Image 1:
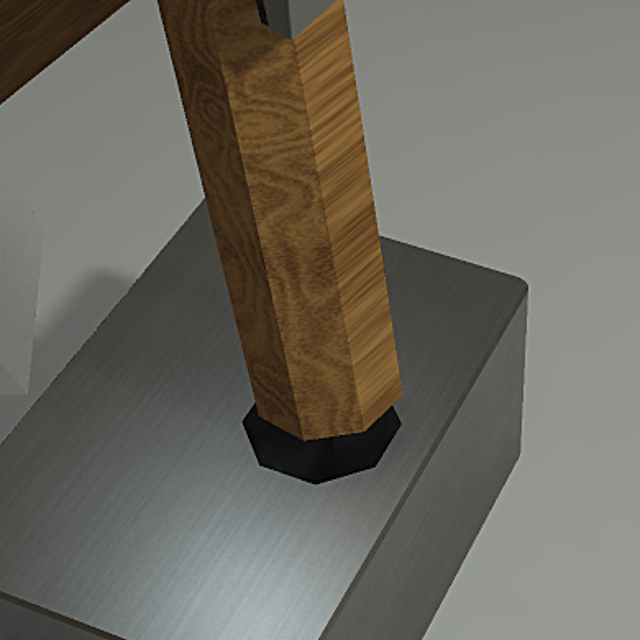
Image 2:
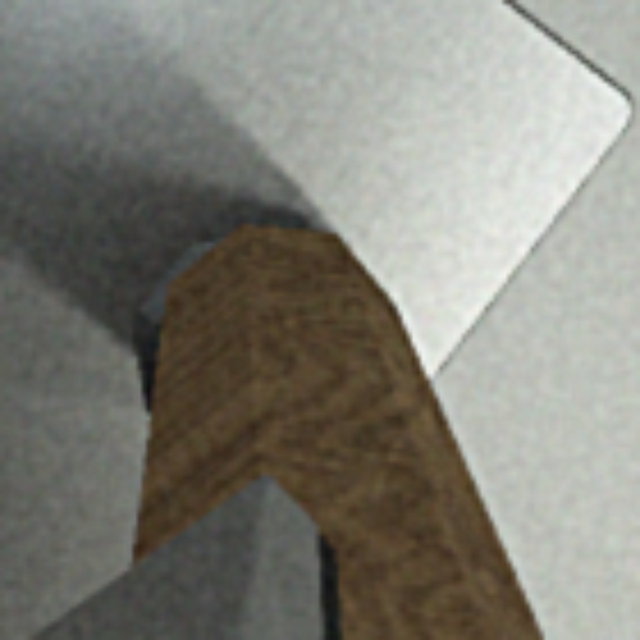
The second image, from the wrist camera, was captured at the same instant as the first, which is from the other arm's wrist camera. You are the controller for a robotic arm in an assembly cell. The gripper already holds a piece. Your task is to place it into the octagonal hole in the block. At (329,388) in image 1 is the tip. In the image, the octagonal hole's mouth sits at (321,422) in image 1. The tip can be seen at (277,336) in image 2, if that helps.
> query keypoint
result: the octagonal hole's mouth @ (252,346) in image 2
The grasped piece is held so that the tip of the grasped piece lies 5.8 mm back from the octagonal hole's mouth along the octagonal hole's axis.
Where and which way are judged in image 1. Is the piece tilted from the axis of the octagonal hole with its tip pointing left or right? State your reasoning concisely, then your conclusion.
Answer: Tip at (329,388)
50 mm back along its center line: (290,187)
If it were straight, that would be at (313,193)
The difference has a component of 22.5 px left
At about 5.8 px/mm, that's 22.5 / 5.8 = 3.9 mm
Its tail end leans asin(3.9 / 50) = 4° that way, so its tip points right
=> right

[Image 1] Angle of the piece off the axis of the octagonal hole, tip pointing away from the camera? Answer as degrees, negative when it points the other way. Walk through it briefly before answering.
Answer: If it were straight, the piece would be seen about 43° from end-on
It's seen about 45° from end-on
Its tail end leans 45 - 43 = 2° away from the camera, so its tip points towards the camera
=> -2

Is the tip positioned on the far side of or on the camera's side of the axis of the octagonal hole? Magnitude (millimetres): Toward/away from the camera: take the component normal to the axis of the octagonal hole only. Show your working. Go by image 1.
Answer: Image 1: tip at (329,388), octagonal hole at (321,422)
Image 2: tip at (277,336), octagonal hole at (252,346)
Let g be the gap along the axis, d the offset away from image 1's camera, and s the offset to the right in image 1
s ≈ 2.1 mm
In image 1 it looks 6.5 mm out along the axis: 0.66 g + 0.75 d = 6.5
In image 2 it looks -0.3 mm out along the axis: 0.36 g - 0.87 d + 0.34 s = -0.3
Solving: g = 5.8 mm, d = 3.6 mm
=> far side, 3.6 mm
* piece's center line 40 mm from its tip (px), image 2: (294,457)
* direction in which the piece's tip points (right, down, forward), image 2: [-0.12, -0.15, 0.98]
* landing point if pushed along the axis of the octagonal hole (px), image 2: (271,320)
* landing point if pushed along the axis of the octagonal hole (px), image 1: (331,408)

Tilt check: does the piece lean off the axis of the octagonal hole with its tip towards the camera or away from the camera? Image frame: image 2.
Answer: away
